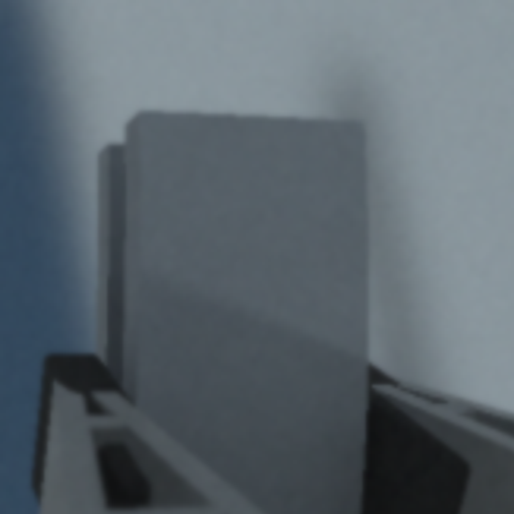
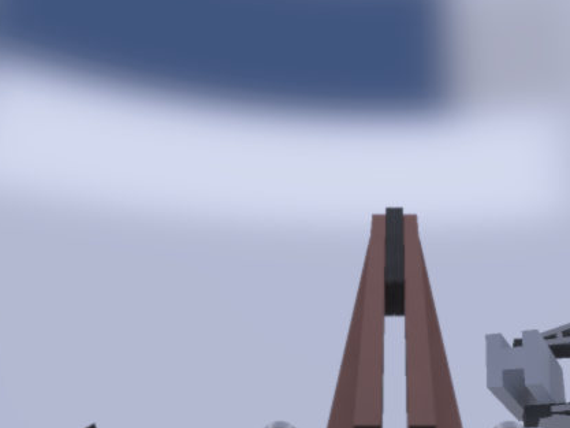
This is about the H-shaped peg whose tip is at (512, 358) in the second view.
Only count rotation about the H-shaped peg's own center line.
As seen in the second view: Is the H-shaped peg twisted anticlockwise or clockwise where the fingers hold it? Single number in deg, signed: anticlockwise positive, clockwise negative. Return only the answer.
-6

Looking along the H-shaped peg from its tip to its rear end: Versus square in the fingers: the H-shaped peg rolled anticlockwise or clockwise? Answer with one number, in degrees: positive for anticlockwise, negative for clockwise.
-6

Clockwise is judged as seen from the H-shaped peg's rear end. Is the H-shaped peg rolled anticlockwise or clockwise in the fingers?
anticlockwise

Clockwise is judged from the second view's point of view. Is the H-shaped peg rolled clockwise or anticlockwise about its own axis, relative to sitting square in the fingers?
clockwise
